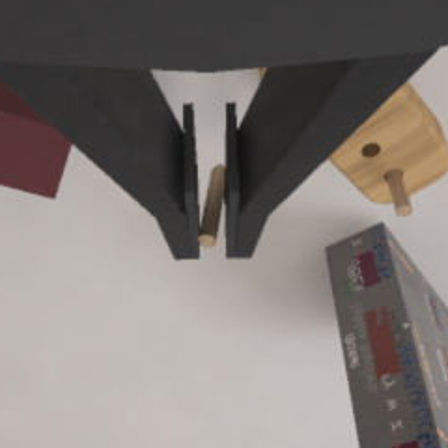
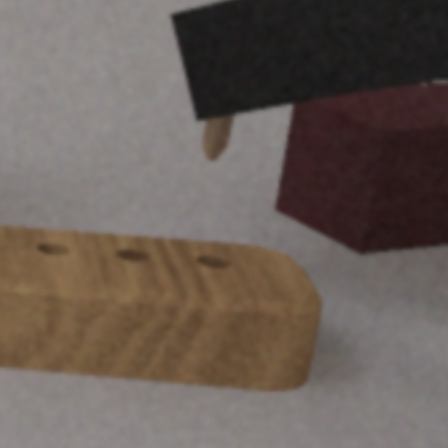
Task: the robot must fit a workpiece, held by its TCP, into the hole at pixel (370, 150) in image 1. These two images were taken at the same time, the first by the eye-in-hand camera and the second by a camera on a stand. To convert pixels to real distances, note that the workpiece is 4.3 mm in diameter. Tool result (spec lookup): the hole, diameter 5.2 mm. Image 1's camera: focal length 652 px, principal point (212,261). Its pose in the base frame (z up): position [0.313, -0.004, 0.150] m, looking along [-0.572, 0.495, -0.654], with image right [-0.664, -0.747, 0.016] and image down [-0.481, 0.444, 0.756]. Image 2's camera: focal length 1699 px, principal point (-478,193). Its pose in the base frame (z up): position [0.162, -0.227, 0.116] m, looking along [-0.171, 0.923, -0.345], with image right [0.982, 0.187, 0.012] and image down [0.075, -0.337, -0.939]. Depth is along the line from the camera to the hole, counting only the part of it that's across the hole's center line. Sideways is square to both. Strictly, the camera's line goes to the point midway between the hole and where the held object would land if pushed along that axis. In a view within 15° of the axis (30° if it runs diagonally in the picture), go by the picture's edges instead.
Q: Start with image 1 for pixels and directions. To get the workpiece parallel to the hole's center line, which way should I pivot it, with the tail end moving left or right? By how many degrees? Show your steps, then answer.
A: Tip at (220,165)
20 mm back along its center line: (210,221)
If it were straight, that would be at (222,221)
The difference has a component of 11.8 px left
At about 4.18 px/mm, that's 11.8 / 4.18 = 2.8 mm
Its tail end leans asin(2.8 / 20) = 8° that way, so its tip points right
Answer: 8 degrees right
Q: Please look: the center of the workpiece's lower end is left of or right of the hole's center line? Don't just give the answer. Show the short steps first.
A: Tip at (220,165), hole at (370,150)
Gap along the axis ≈ 7.5 mm
Pushed straight in, it lands at (219,147)
Its miss has a component of 148.7 px left
Scale that way ≈ 3.8 px/mm
Offset = 148.7 / 3.8 = 39.1 mm
Answer: Left
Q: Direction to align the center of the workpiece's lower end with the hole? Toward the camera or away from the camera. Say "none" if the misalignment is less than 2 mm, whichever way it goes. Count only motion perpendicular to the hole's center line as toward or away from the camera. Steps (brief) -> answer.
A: Image 1: tip at (220,165), hole at (370,150)
Image 2: tip at (210,159), hole at (53,249)
Let g be the gap along the axis, d the offset away from image 1's camera, and s the offset to the right in image 1
s ≈ -39.1 mm
In image 1 it looks -7.3 mm out along the axis: 0.66 g + 0.74 d + 0.12 s = -7.3
In image 2 it looks 23.7 mm across the axis (right is positive): -0.93 d - 0.36 s = 23.7
Solving: g = 7.7 mm, d = -10.3 mm
Answer: Away
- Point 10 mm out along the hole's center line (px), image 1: (377,175)
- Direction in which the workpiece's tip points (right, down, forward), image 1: [0.13, -0.76, 0.64]
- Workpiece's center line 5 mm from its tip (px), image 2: (217,131)
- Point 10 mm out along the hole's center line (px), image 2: (60,190)
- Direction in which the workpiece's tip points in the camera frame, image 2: [-0.12, 0.96, 0.25]
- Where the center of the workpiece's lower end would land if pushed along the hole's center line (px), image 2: (204,201)
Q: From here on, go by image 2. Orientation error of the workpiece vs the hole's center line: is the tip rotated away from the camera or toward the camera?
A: Toward
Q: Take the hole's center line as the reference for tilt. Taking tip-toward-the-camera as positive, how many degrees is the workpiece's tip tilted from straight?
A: 7 degrees
